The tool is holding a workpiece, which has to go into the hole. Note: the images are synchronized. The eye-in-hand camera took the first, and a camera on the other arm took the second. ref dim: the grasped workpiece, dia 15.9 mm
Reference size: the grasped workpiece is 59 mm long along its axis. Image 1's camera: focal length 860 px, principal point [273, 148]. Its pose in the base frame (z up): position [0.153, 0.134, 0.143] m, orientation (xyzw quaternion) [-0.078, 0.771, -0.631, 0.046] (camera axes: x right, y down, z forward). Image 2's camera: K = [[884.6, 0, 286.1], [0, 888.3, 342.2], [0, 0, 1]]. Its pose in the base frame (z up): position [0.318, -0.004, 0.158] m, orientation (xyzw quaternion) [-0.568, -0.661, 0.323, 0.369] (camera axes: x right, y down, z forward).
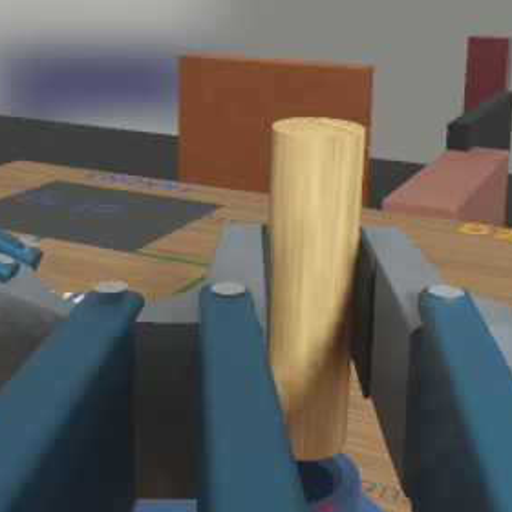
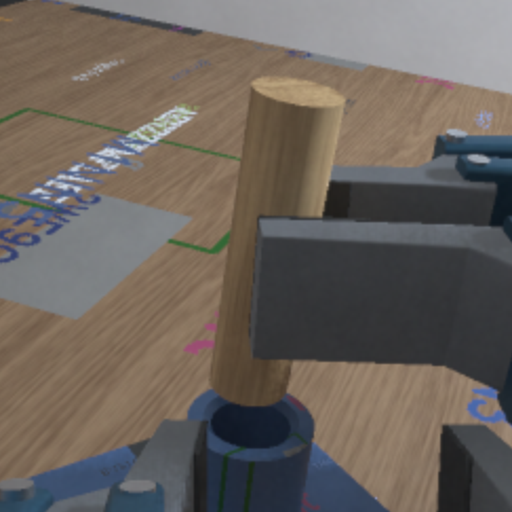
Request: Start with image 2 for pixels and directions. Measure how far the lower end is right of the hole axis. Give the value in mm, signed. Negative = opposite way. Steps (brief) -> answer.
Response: Lower end at [248, 383], hole at [251, 418]
Gap along the axis ≈ 7.0 mm
Pushed straight in, it lands at [244, 411]
Its miss has a component of 7.4 px left
Scale that way ≈ 4.91 px/mm
Offset = 7.4 / 4.91 = 1.5 mm
=> -1.5
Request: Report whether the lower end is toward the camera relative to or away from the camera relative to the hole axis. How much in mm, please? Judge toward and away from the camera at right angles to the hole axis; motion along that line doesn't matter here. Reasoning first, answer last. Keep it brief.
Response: Image 2: lower end at [248, 383], hole at [251, 418]
Image 1: lower end at [304, 435], hole at [290, 472]
Let g be the gap along the axis, d the offset away from image 2's camera, and s the offset to the right in image 2
s ≈ -1.5 mm
In image 2 it looks 6.9 mm out along the axis: 0.8 g + 0.59 d = 6.9
In image 1 it looks 2.3 mm across the axis (right is positive): 1.0 d - 0.09 s = 2.3
Solving: g = 7.0 mm, d = 2.2 mm
=> 2.2 mm away
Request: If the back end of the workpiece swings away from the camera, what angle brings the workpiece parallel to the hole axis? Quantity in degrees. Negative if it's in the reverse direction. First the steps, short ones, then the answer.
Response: If it were straight, the workpiece would be seen about 56° from end-on
It's seen about 56° from end-on
Its back end leans 56 - 56 = 0°
=> 0
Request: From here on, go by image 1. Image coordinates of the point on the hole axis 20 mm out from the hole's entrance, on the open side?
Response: [294, 373]
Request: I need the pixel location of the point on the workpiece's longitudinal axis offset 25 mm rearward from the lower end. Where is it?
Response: [310, 311]
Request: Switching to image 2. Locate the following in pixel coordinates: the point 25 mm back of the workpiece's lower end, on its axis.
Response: [267, 272]
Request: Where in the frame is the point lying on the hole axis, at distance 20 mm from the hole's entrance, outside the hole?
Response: [262, 334]
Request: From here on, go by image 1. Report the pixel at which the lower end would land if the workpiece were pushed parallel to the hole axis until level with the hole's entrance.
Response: [302, 469]
